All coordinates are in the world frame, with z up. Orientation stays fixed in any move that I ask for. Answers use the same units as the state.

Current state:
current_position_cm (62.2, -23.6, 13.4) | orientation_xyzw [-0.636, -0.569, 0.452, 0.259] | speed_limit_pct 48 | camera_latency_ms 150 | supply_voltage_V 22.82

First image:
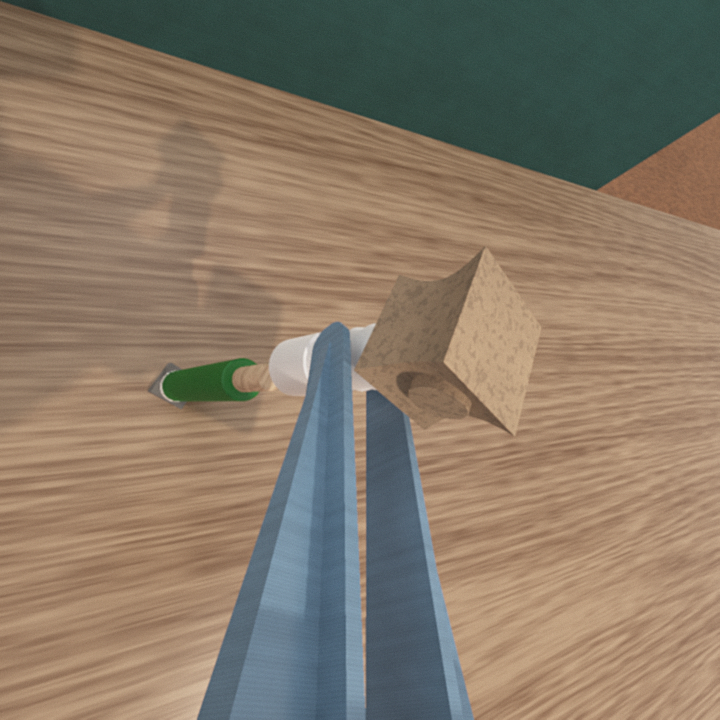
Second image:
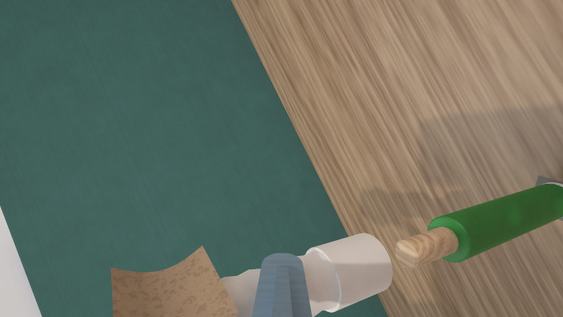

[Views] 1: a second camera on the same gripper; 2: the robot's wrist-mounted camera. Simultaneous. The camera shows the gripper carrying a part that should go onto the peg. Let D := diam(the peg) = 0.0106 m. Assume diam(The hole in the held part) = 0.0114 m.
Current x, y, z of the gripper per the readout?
(62.2, -23.6, 13.4)
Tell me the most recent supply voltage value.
22.82 V
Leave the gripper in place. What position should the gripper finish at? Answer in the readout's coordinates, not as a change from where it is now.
(62.2, -23.6, 13.4)
